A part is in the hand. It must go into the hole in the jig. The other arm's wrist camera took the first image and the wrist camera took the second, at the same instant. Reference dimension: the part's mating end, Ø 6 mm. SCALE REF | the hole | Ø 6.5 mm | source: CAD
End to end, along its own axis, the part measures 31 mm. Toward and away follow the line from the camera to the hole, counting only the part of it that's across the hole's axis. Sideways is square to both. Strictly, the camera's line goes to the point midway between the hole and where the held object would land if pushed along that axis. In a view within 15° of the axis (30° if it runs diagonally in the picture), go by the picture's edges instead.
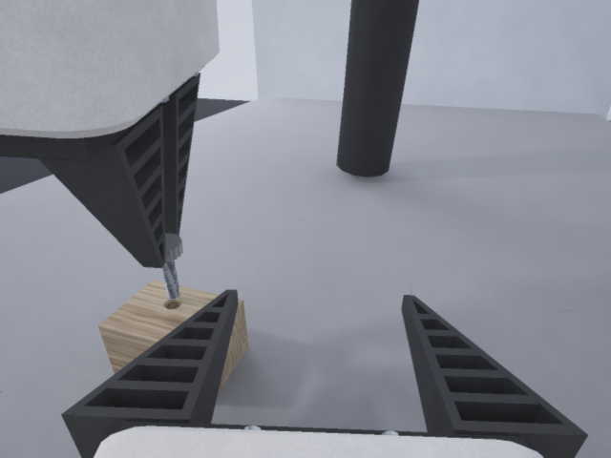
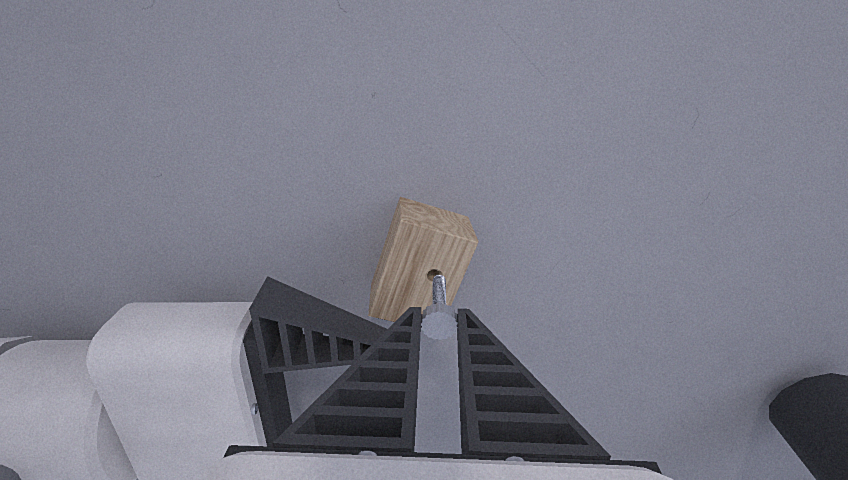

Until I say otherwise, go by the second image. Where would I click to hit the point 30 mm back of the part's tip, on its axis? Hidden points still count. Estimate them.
[439, 324]
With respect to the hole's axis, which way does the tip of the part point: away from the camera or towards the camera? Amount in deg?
towards, 3.1 deg
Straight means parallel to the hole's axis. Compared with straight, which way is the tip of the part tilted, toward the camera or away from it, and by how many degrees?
Toward the camera, 3.1°
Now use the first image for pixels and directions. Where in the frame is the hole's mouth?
[173, 303]
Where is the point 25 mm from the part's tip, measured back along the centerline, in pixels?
[166, 253]
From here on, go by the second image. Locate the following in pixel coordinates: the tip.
[439, 279]
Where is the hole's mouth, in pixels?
[433, 276]
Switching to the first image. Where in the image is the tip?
[173, 295]
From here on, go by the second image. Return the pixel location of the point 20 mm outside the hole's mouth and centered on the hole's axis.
[438, 301]
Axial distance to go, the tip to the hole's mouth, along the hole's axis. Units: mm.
3 mm
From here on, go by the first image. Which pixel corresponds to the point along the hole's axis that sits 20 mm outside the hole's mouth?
[165, 267]
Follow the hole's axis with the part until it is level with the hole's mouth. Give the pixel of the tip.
[174, 300]
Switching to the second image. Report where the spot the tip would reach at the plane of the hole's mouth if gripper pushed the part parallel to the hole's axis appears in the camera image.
[438, 276]
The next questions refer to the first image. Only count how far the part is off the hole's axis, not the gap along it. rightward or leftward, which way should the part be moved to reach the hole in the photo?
leftward
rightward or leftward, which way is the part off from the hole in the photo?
rightward
